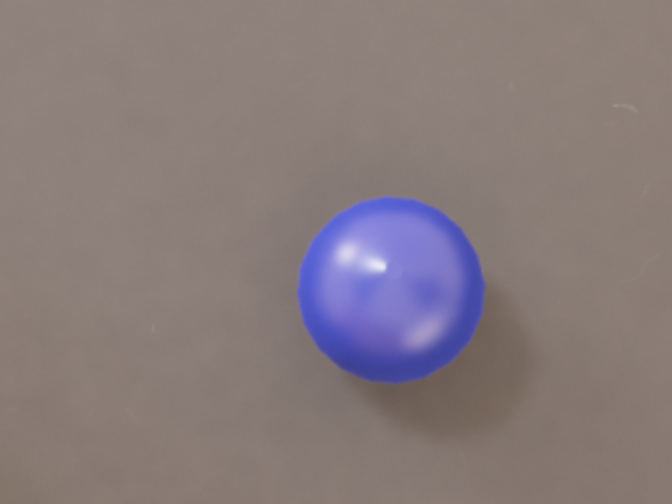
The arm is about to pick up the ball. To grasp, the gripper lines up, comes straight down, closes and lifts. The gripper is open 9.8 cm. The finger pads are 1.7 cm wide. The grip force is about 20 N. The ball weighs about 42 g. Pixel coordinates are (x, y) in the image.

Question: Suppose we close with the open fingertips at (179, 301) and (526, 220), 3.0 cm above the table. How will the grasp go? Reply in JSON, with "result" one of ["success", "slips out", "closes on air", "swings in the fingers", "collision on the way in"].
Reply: {"result": "success"}
